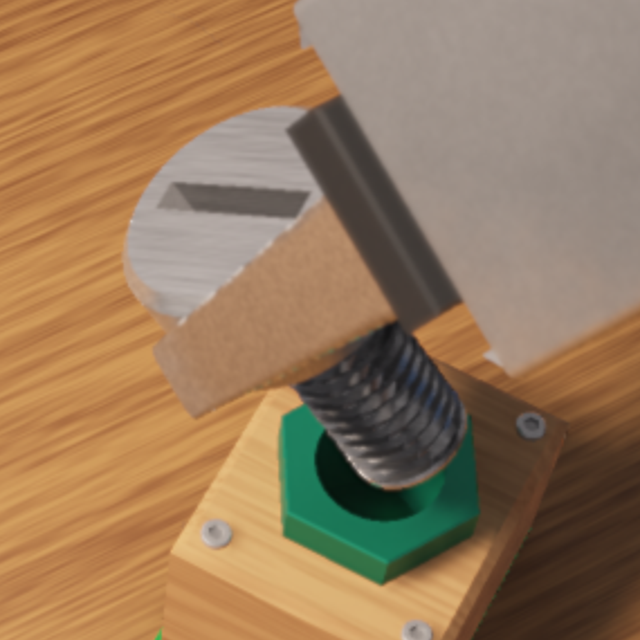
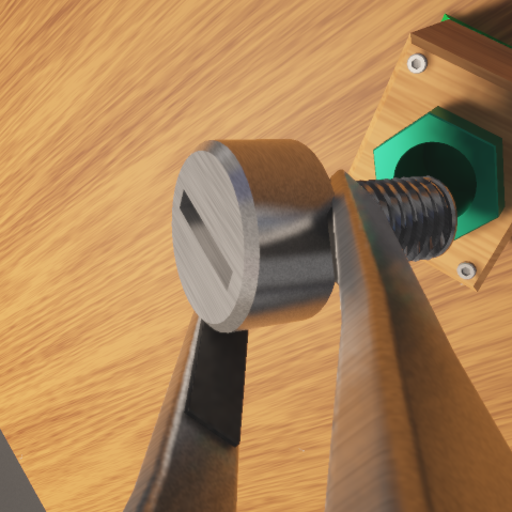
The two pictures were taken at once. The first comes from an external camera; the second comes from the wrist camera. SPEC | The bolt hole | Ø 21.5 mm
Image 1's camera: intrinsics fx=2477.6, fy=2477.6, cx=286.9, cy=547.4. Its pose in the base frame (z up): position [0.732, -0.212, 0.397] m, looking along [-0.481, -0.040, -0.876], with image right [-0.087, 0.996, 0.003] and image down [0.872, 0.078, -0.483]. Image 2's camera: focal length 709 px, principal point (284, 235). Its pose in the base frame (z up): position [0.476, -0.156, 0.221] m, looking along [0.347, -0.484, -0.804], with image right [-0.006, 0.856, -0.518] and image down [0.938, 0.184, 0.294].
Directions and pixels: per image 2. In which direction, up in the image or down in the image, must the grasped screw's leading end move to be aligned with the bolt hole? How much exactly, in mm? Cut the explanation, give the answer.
Up, 4 mm

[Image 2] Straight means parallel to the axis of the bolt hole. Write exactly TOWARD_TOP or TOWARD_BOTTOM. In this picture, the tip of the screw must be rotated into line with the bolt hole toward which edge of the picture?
TOWARD_TOP

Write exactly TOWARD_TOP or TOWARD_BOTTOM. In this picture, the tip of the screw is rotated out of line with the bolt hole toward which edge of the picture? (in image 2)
TOWARD_BOTTOM

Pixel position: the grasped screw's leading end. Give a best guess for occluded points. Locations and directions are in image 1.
(412, 439)

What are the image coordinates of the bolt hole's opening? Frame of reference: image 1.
(380, 462)

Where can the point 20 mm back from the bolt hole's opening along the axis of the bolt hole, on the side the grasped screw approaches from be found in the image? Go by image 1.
(396, 401)

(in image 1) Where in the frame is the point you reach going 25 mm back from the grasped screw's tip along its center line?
(340, 343)

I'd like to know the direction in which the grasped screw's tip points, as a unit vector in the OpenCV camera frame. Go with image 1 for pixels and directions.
[0.47, 0.54, 0.70]

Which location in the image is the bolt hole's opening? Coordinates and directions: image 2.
(433, 183)

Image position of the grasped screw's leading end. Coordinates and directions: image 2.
(430, 217)

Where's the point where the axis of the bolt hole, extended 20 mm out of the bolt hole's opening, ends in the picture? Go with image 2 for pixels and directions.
(411, 207)

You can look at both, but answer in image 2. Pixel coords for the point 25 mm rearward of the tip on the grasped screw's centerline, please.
(344, 225)

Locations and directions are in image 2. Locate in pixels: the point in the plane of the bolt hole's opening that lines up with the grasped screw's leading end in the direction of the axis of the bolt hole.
(446, 198)

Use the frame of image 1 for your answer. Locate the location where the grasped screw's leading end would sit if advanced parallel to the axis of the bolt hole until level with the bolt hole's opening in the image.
(400, 485)

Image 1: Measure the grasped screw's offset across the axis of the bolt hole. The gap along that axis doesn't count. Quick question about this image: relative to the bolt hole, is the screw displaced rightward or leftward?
It's displaced rightward.

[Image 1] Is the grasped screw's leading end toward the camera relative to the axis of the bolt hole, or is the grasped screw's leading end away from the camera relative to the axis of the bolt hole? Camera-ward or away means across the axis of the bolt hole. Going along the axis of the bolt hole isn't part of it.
Toward

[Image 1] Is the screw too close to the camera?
Yes.
